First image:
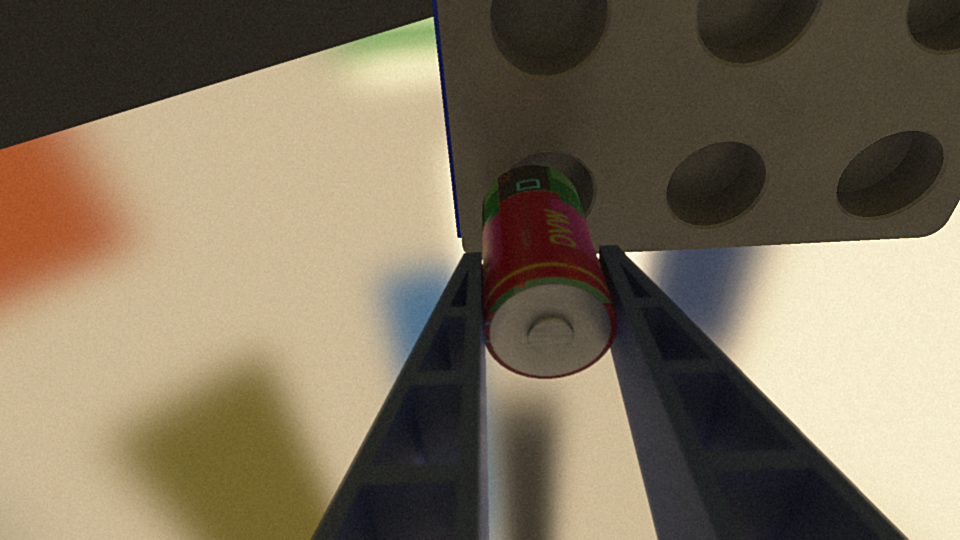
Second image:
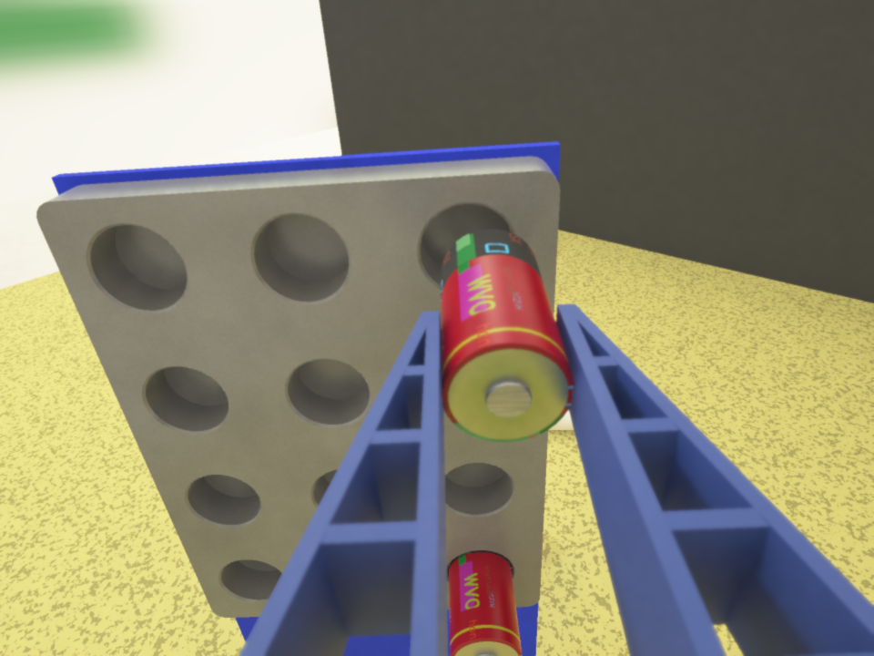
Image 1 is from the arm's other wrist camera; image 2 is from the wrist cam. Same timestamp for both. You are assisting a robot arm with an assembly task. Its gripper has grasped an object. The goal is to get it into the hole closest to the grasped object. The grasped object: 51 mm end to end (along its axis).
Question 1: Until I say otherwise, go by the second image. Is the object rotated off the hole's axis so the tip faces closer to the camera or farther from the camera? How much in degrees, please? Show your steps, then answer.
Tip at (488, 272)
50 mm back along its center line: (508, 396)
If it were straight, that would be at (508, 382)
The difference has a component of 15.0 px farther from the camera
At about 4.14 px/mm, that's 15.0 / 4.14 = 3.6 mm
Its back end leans asin(3.6 / 50) = 4° that way, so its tip points closer to the camera
Answer: closer, 4 degrees

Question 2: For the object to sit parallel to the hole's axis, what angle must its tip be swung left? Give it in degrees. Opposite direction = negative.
+1

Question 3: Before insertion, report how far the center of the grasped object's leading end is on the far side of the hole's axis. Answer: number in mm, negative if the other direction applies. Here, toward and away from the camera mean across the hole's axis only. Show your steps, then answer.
The second image: tip at (488, 272), hole at (467, 251)
The first image: tip at (530, 209), hole at (546, 196)
Let g be the gap along the axis, d the offset away from the second image's camera, and s the offset to the right in the second image
s ≈ 4.9 mm
In the second image it looks 6.3 mm out along the axis: 0.39 g + 0.92 d - 0.04 s = 6.3
In the first image it looks 2.6 mm out along the axis: 0.53 g - 0.85 d - 0.04 s = 2.6
Solving: g = 9.9 mm, d = 2.9 mm
Answer: +2.9

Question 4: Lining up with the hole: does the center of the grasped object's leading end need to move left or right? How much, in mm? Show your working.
Tip at (488, 272), hole at (467, 251)
Gap along the axis ≈ 9.9 mm
Pushed straight in, it lands at (486, 258)
Its miss has a component of 17.2 px right
Scale that way ≈ 3.53 px/mm
Offset = 17.2 / 3.53 = 4.9 mm
Answer: left, 4.9 mm
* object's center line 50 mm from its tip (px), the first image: (550, 332)
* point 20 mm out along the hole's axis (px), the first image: (553, 237)
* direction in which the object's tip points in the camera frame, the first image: [0.00, -0.57, 0.82]
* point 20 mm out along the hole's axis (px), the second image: (471, 282)
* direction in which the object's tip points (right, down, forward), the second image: [0.00, -0.57, 0.82]
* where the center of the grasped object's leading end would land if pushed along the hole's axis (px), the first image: (528, 190)

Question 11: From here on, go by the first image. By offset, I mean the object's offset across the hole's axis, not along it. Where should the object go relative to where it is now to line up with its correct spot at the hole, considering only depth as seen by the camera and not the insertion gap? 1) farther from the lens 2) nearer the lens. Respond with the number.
1

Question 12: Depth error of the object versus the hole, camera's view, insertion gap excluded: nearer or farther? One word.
nearer
